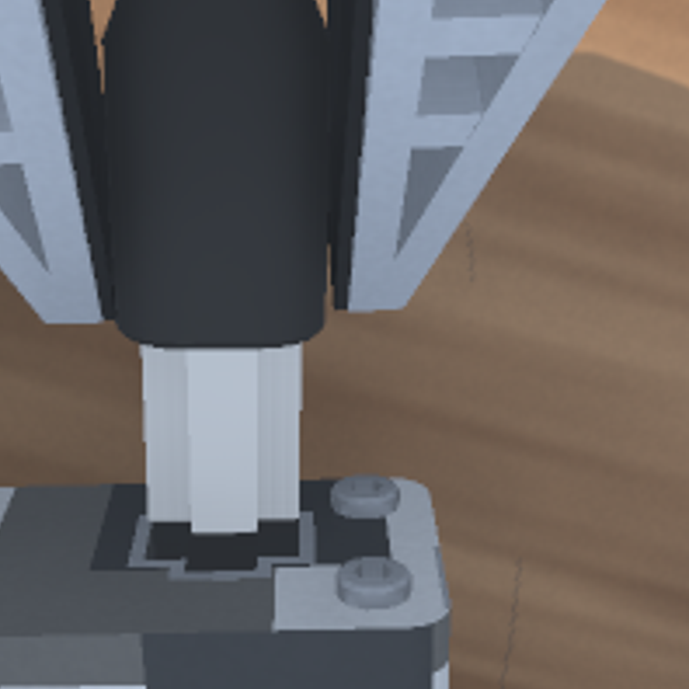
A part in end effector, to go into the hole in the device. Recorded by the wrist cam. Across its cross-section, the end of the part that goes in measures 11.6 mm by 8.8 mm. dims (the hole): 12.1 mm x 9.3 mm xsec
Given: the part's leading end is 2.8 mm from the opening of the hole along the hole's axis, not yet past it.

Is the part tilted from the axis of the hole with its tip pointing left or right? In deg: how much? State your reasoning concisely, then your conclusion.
Tip at (223, 503)
30 mm back along its center line: (217, 115)
If it were straight, that would be at (201, 113)
The difference has a component of 16.2 px right
At about 14.33 px/mm, that's 16.2 / 14.33 = 1.1 mm
Its tail end leans asin(1.1 / 30) = 2° that way, so its tip points left
=> 2° left

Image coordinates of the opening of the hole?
(223, 538)

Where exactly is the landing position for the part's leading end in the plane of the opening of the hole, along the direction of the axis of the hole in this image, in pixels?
(224, 535)
